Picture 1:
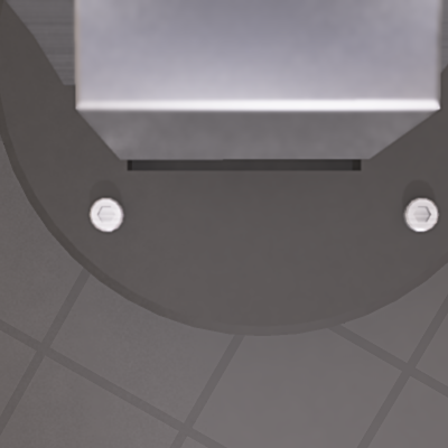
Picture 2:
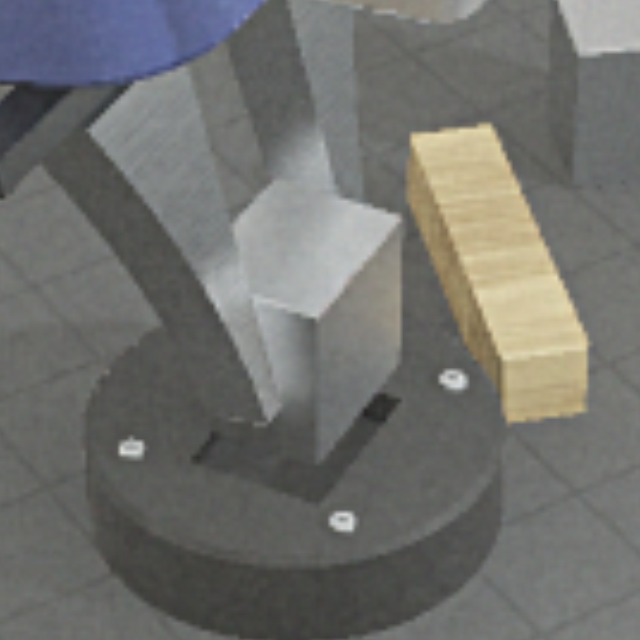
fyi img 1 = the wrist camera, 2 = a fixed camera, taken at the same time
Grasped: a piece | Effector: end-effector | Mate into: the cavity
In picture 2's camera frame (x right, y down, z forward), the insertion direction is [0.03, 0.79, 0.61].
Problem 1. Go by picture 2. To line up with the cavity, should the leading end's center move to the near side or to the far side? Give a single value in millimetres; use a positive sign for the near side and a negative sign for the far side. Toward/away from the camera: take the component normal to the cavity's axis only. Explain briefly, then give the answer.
Picture 2: leading end at (295, 394), cavity at (296, 429)
Picture 1: leading end at (244, 58), cavity at (244, 75)
Let g be the gap along the axis, d the offset away from picture 2's camera, and s the offset to the right in picture 2
s ≈ -0.1 mm
In picture 2 it looks 6.2 mm out along the axis: 0.76 g + 0.65 d = 6.2
In picture 1 it looks -0.3 mm across the axis (right is positive): 0.8 d + 0.6 s = -0.3
Solving: g = 8.4 mm, d = -0.3 mm
Answer: -0.3
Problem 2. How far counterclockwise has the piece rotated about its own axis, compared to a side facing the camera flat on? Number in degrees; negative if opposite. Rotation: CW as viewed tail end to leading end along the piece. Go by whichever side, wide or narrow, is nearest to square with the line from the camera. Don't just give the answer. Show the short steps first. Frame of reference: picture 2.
Across its leading end, its midline runs from (235, 374) to (356, 415)
Square to the camera, that would run from (227, 394) to (364, 394)
So it's rolled about 28° clockwise
Answer: -28
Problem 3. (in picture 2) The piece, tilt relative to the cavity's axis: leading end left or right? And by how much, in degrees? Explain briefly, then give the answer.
Leading end at (295, 394)
30 mm back along its center line: (295, 262)
If it were straight, that would be at (293, 261)
The difference has a component of 1.4 px right
At about 5.84 px/mm, that's 1.4 / 5.84 = 0.2 mm
Its tail end leans asin(0.2 / 30) = 0° that way
Answer: 0 degrees
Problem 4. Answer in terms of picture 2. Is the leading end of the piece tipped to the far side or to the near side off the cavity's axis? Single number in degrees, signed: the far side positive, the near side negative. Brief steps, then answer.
If it were straight, the piece would be seen about 50° from end-on
It's seen about 49° from end-on
Its tail end leans 50 - 49 = 1° to the near side, so its leading end points to the far side
Answer: 1
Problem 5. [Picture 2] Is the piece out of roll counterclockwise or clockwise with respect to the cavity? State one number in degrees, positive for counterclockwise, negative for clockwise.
0
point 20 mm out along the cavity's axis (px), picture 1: (250, 31)
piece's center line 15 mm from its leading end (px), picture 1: (249, 23)
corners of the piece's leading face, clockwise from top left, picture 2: (276, 326), (395, 366), (316, 466), (193, 423)
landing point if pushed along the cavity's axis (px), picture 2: (296, 430)
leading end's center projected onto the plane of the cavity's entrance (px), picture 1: (242, 75)
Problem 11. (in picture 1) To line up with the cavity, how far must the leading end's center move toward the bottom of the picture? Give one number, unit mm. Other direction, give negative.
0.0
